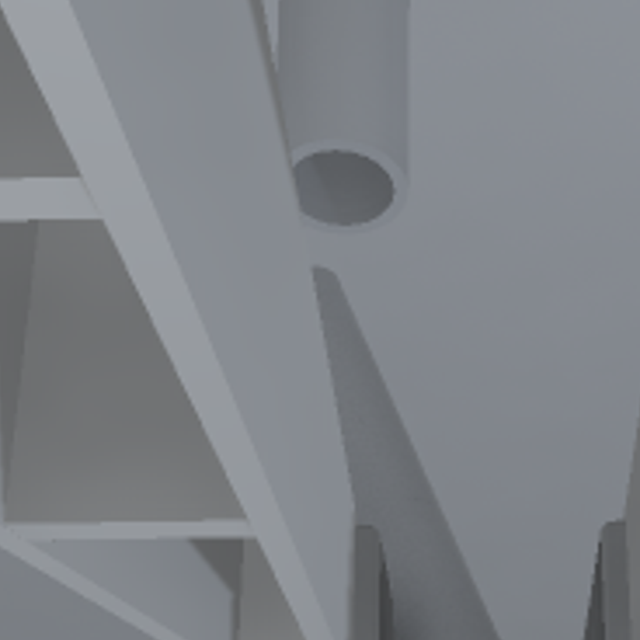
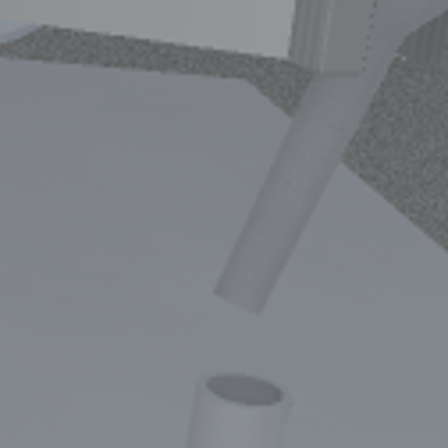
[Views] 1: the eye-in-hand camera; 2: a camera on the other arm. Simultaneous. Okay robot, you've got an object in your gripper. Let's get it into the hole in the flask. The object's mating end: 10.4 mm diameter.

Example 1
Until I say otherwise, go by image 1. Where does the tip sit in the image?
(304, 293)
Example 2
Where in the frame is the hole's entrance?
(340, 189)
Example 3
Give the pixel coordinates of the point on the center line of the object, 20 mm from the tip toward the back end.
(363, 437)
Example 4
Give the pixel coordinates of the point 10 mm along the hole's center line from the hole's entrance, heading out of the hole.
(338, 262)
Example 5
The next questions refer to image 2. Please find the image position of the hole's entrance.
(244, 389)
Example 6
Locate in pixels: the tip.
(236, 302)
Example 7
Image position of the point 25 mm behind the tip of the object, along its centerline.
(306, 160)
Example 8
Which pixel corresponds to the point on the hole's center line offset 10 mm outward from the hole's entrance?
(254, 332)
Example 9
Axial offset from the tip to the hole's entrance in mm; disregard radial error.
15 mm
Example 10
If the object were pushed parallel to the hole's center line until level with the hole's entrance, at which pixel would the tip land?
(222, 388)
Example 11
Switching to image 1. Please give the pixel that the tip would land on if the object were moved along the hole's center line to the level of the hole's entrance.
(308, 183)
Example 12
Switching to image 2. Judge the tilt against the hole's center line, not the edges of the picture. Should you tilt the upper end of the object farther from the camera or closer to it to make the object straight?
closer
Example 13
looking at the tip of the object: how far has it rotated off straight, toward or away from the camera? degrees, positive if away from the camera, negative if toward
-13°
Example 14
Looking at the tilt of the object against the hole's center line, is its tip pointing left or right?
left
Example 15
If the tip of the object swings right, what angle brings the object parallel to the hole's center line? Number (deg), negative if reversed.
16
